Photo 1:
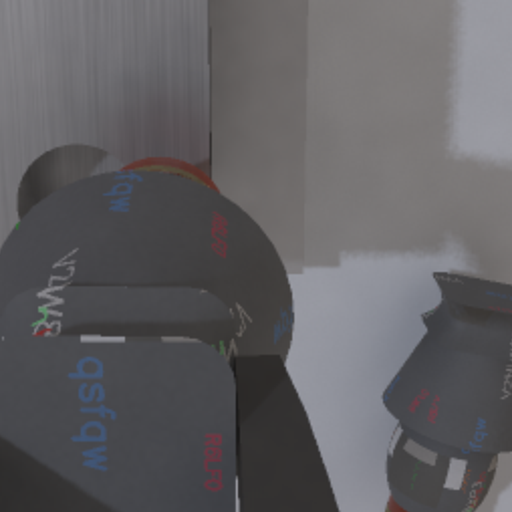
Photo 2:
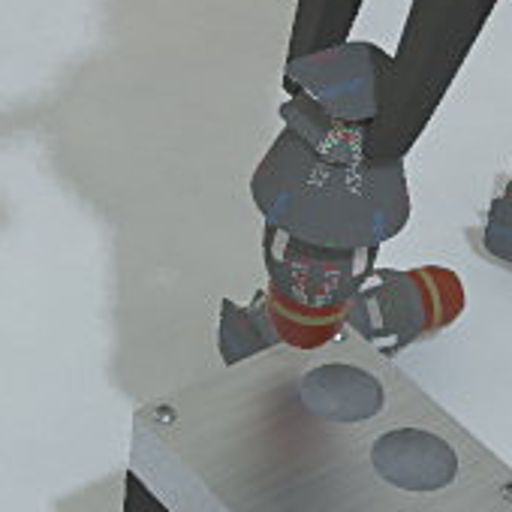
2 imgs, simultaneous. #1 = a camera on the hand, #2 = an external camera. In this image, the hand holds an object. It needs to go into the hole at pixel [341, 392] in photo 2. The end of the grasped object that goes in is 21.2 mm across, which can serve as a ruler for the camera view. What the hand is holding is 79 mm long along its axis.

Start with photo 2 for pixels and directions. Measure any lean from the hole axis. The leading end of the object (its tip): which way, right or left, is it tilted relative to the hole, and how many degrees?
Left, 4°

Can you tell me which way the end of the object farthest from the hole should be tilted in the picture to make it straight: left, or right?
Left

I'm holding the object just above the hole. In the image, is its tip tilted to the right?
No

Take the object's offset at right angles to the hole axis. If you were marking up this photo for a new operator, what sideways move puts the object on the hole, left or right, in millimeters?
Right, 12.3 mm

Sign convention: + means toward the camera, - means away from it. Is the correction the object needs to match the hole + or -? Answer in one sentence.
The correction is +.
